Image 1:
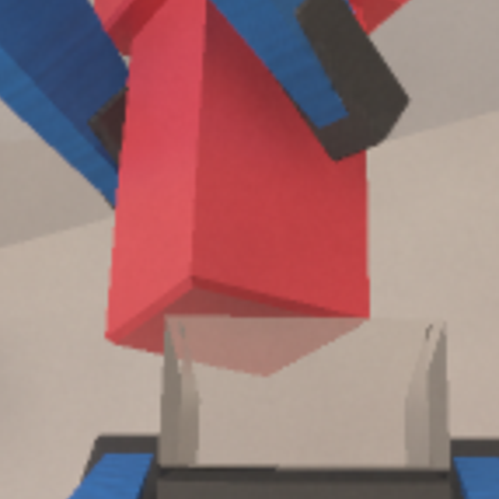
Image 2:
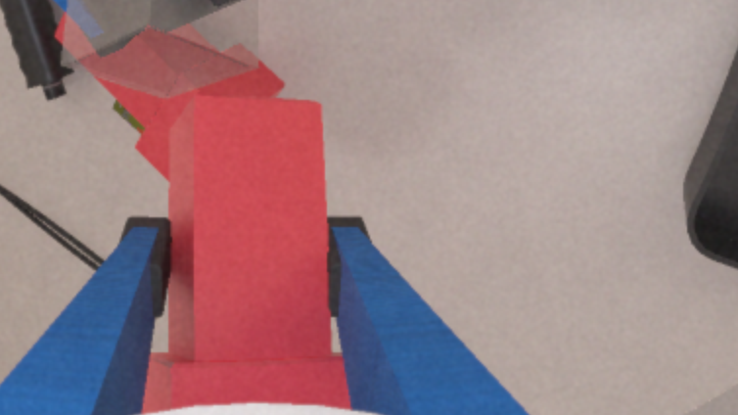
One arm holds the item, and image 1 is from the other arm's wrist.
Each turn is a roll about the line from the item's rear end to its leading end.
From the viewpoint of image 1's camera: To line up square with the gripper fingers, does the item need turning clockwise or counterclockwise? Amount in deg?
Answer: clockwise, 16°
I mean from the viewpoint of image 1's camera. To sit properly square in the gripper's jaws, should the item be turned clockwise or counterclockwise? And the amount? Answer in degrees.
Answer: clockwise, 16°
